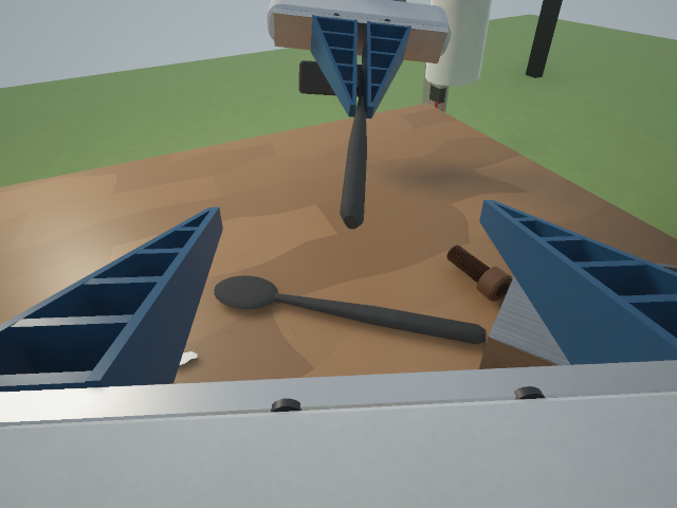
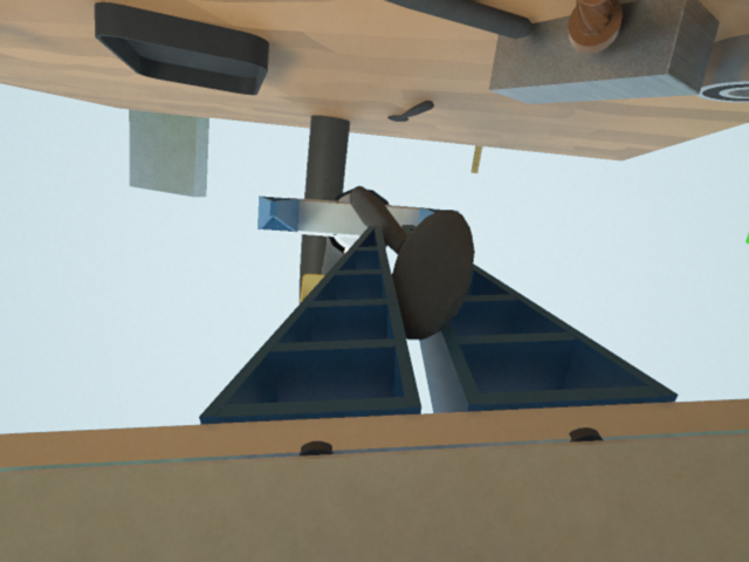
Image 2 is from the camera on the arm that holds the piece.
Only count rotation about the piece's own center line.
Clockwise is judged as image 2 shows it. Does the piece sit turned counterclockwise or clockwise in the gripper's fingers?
Clockwise

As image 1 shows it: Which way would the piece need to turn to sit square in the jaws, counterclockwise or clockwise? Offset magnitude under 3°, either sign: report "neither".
Clockwise

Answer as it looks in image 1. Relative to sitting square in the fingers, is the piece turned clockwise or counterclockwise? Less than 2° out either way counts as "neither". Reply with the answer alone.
Counterclockwise

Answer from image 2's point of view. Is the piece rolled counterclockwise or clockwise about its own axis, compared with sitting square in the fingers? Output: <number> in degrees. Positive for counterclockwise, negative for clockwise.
-27

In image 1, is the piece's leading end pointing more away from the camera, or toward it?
Toward
